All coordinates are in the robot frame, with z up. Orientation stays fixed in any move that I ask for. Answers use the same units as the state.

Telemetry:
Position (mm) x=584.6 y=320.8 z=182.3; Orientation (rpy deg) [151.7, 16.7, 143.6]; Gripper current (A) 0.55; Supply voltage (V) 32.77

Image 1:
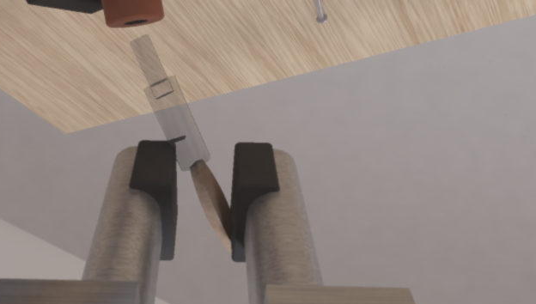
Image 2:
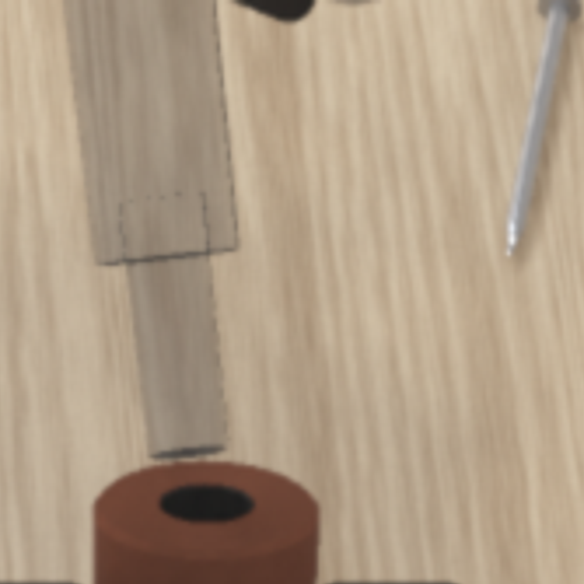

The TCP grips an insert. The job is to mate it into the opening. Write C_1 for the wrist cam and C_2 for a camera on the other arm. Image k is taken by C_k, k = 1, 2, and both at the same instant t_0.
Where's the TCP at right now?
x=584.6 y=320.8 z=182.3
